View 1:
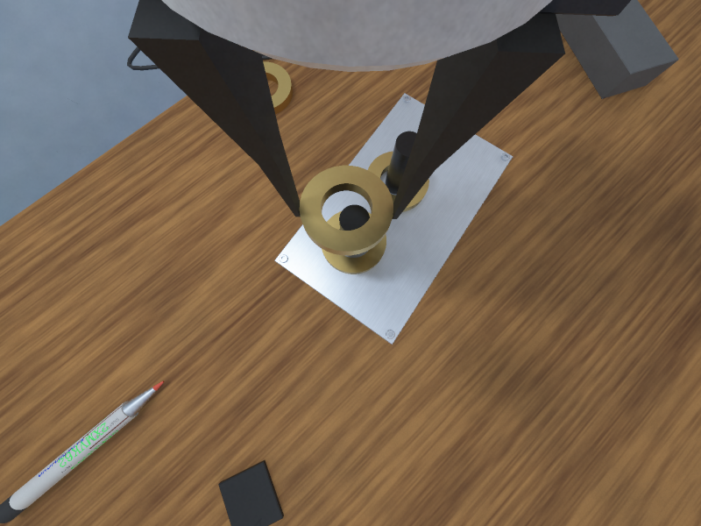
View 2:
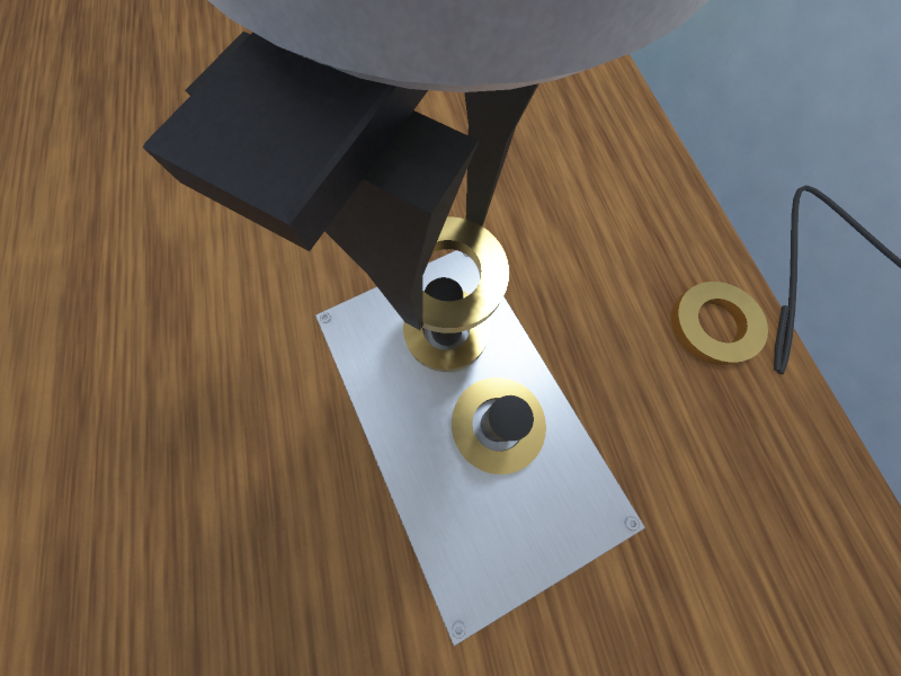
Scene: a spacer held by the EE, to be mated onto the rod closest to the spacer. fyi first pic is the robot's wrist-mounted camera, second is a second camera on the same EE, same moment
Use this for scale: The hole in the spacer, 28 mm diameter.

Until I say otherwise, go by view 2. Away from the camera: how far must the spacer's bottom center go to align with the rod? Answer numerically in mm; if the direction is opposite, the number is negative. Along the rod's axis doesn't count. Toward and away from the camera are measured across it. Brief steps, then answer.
View 2: bottom at (448, 277), rod at (443, 295)
View 1: bottom at (346, 212), rod at (354, 219)
Let g be the gap along the axis, d the offset away from view 2's camera, and s the offset to the right in view 2
s ≈ 2.6 mm
In view 2 it looks 7.4 mm out along the axis: 0.42 g + 0.91 d - 0.02 s = 7.4
In view 1 it looks 3.2 mm out along the axis: 0.36 g - 0.53 d + 0.77 s = 3.2
Solving: g = 9.2 mm, d = 4.0 mm
Final answer: -4.0
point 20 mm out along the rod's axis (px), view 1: (355, 205)
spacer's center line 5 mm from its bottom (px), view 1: (346, 208)
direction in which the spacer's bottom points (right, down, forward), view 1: [-0.02, 0.26, 0.97]
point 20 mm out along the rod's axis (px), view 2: (441, 274)
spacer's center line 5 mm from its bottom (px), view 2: (448, 272)
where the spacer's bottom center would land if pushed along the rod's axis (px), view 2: (448, 287)
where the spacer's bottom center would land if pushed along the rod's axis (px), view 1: (346, 218)
